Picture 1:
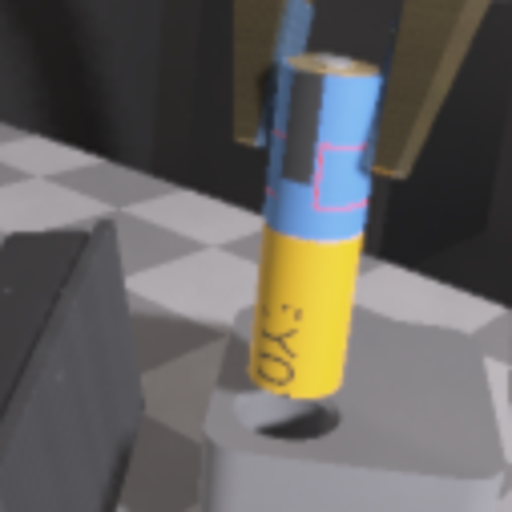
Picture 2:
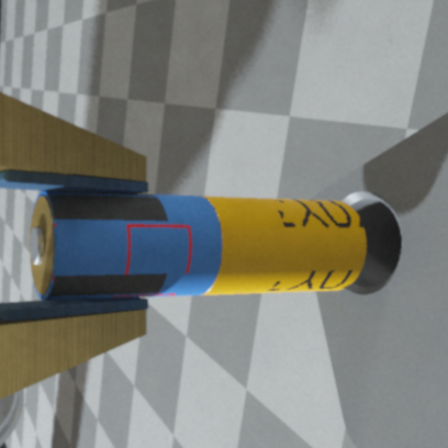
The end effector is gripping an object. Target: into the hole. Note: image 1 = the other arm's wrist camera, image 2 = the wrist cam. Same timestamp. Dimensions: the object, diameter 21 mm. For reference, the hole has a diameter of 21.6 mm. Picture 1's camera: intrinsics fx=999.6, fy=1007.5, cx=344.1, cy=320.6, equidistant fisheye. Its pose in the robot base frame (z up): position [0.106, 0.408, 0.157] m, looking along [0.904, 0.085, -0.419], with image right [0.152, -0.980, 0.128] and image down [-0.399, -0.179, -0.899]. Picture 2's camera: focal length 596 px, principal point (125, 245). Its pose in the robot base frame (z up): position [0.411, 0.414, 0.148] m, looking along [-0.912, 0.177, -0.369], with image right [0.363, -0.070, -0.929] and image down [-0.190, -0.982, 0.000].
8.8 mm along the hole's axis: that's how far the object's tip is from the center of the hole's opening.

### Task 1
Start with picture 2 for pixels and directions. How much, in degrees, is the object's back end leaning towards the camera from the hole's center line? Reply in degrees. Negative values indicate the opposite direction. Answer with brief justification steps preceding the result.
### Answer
If it were straight, the object would be seen about 49° from end-on
It's seen about 49° from end-on
Its back end leans 49 - 49 = 0°
=> 0
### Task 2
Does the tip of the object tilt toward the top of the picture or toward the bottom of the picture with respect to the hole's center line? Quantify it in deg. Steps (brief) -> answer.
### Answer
Tip at (334, 245)
50 mm back along its center line: (137, 245)
If it were straight, that would be at (137, 245)
The difference has a component of 0.0 px toward the bottom of the picture
At about 4.93 px/mm, that's 0.0 / 4.93 = 0.0 mm
Its back end leans asin(0.0 / 50) = 0° that way
=> 0°
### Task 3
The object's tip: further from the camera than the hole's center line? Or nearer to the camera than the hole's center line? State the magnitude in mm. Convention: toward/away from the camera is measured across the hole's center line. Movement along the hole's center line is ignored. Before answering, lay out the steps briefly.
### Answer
Picture 2: tip at (334, 245), hole at (360, 243)
Picture 1: tip at (294, 376), hole at (286, 411)
Let g be the gap along the axis, d the offset away from picture 2's camera, and s the offset downward in picture 2
s ≈ 0.6 mm
In picture 2 it looks 5.8 mm out along the axis: 0.73 g + 0.68 d = 5.8
In picture 1 it looks 7.9 mm out along the axis: 0.86 g - 0.47 d - 0.17 s = 7.9
Solving: g = 8.8 mm, d = -0.9 mm
=> 0.9 mm nearer
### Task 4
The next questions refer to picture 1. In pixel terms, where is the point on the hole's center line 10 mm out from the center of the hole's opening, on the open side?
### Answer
(291, 372)
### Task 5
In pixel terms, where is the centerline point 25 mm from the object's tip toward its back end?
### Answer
(307, 273)
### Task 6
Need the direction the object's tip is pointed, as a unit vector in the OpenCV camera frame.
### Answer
[-0.13, 0.90, 0.42]
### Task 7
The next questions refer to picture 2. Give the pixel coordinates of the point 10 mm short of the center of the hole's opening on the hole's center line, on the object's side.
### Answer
(327, 243)
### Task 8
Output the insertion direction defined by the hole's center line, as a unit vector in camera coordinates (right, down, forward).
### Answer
[0.93, 0.00, 0.37]
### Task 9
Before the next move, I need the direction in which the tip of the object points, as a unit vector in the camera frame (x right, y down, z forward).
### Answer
[0.93, 0.00, 0.37]
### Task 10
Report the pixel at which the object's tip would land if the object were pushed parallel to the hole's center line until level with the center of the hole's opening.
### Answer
(363, 245)
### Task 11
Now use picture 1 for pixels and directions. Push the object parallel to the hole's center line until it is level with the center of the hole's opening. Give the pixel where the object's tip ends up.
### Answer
(290, 410)
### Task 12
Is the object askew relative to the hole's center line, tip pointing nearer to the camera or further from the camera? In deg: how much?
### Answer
0°
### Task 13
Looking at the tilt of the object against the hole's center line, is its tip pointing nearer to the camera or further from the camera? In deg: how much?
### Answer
0°
